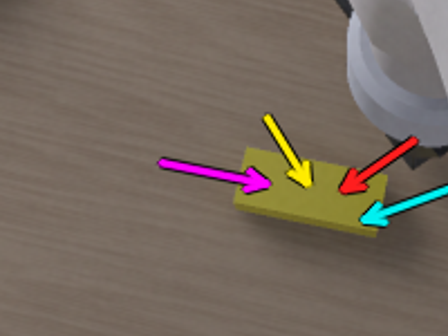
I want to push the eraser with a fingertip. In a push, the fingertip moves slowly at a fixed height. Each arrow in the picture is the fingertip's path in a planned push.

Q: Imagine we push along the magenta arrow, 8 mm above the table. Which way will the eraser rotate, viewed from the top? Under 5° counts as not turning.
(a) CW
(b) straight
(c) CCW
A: b

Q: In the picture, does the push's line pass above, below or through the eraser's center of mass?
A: Through it

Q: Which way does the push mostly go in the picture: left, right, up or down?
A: right

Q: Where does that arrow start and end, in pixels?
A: From (162, 163) to (265, 183)
